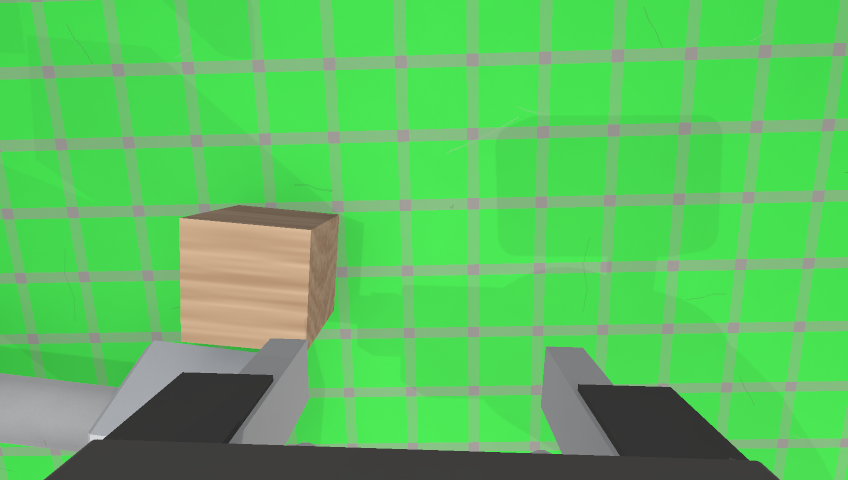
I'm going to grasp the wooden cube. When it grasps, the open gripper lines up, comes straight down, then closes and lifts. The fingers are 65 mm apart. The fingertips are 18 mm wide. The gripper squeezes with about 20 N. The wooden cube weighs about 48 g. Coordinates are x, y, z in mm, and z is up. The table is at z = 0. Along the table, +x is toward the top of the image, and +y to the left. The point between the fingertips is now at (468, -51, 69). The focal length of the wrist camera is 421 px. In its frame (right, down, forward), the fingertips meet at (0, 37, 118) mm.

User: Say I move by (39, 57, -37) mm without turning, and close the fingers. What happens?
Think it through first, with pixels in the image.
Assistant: Open fingertips: (172, 212) and (356, 217)
Their height above the table: 32 mm
Way in: clear.
The fingers overlap it by 11 mm from their tips.
Width at the pads: 43 mm
Once gripped, the pads press on it head-on.
Weight: about 48 g
Center of mass: (268, 271), 20 mm horizontally from the middle of where it's gripped
The pads can hold that.
Answer: It's held firmly, and lifts cleanly.
